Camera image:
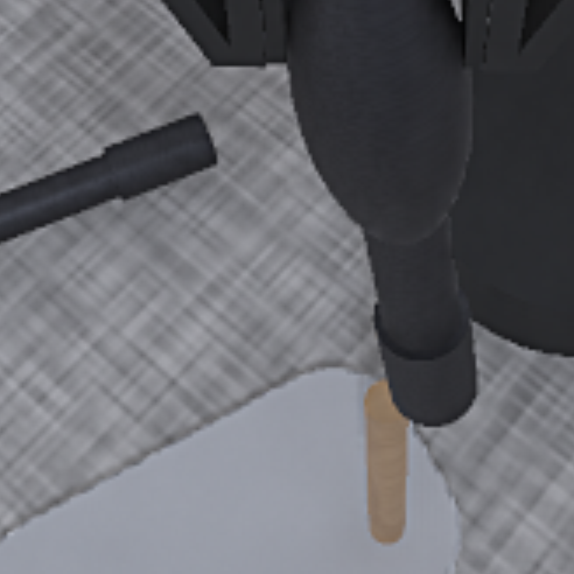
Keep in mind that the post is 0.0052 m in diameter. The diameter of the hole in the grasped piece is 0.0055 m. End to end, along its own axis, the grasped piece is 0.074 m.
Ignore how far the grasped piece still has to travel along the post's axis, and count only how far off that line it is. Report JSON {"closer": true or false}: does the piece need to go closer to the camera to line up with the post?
{"closer": false}

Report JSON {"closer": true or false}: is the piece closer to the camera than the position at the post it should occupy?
{"closer": true}

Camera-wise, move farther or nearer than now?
Farther

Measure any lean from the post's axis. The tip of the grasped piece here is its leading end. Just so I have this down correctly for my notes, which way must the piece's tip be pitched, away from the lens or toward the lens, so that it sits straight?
Away

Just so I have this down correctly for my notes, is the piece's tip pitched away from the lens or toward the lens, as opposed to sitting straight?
Toward

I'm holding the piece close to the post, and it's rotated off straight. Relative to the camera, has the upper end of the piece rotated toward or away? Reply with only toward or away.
away

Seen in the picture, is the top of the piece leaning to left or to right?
left

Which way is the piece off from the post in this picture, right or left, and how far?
Right, 5 mm

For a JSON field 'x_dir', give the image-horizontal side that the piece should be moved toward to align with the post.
left

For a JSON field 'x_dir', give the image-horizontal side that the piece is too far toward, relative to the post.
right
